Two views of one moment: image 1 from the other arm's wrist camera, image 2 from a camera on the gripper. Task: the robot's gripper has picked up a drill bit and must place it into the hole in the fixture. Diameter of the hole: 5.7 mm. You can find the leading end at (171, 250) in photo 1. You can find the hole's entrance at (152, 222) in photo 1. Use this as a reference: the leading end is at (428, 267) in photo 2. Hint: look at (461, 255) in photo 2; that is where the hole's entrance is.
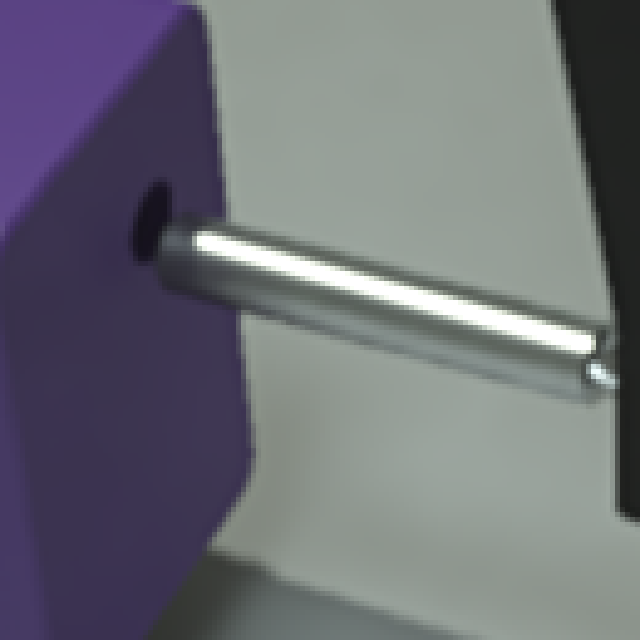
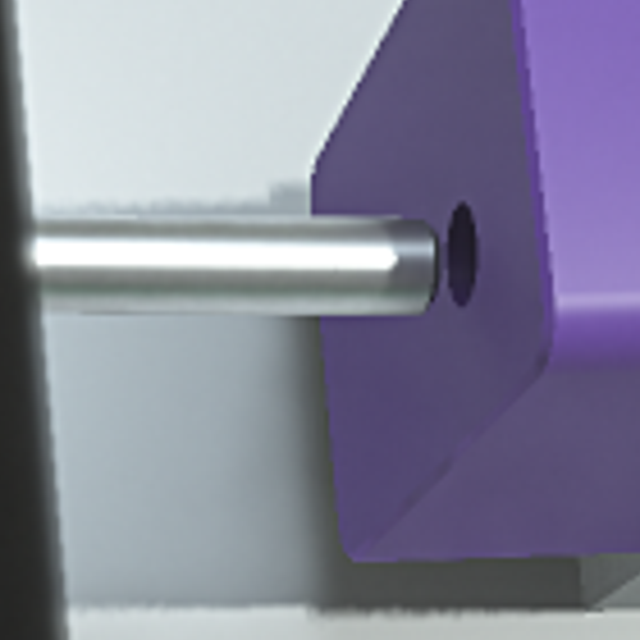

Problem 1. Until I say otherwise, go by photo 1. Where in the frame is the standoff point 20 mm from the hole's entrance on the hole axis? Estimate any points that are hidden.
(434, 300)
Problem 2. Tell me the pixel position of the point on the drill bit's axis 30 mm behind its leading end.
(592, 362)
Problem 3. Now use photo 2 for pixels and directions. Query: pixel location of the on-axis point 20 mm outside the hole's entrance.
(94, 267)
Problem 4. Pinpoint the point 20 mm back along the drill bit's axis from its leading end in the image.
(68, 264)
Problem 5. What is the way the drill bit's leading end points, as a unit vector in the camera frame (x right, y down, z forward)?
[1.00, 0.00, 0.05]
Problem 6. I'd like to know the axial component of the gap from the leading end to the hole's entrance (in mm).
1.3 mm
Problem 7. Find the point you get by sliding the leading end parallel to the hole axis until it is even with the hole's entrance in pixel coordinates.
(451, 266)
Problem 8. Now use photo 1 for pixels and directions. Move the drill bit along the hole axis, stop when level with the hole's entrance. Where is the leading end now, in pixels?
(154, 245)
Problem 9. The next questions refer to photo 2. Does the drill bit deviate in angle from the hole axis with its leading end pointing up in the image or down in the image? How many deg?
Down, 2°
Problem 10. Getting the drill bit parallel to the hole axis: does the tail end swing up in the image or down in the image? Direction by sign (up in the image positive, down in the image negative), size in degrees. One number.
-2
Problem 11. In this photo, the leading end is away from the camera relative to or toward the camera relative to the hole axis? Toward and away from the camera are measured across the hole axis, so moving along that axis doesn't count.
Away
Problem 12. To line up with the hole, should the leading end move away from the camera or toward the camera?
Toward
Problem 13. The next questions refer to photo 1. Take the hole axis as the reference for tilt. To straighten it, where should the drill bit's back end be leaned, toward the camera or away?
It should be leaned away from the camera.
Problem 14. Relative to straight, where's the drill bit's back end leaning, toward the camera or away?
It's leaning toward the camera.
